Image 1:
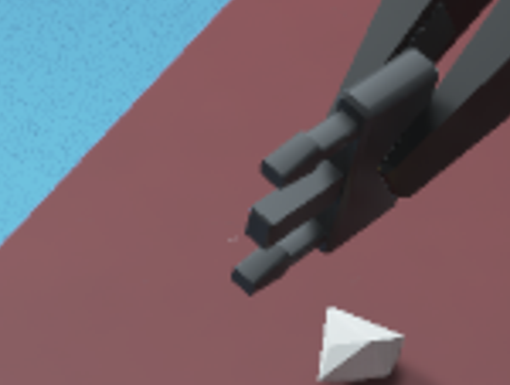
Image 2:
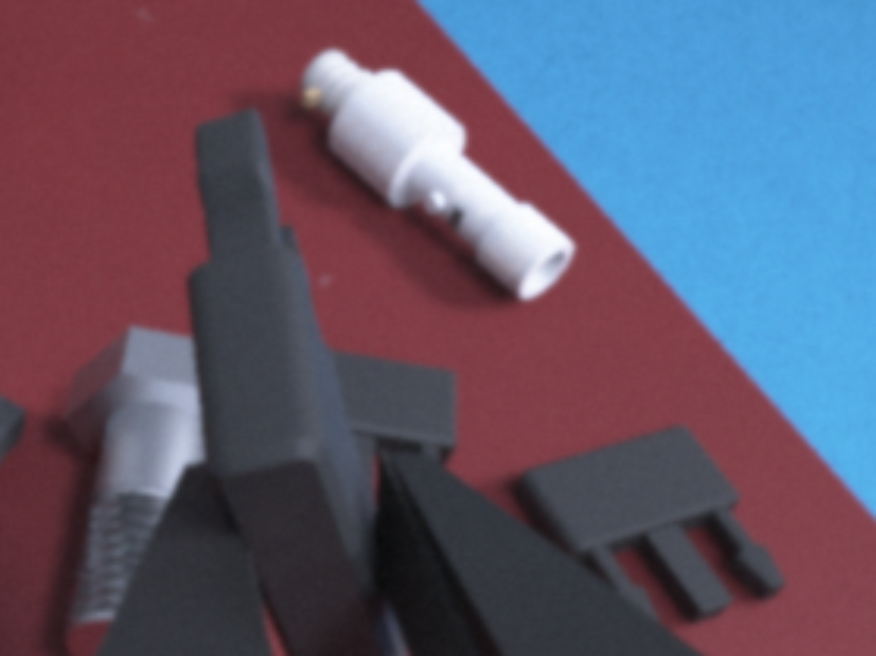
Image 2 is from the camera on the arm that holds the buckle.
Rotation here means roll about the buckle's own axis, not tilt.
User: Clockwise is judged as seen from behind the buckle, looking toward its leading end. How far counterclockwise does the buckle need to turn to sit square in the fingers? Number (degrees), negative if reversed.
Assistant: -17
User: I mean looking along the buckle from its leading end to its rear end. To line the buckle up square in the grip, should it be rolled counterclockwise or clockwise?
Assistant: Counterclockwise
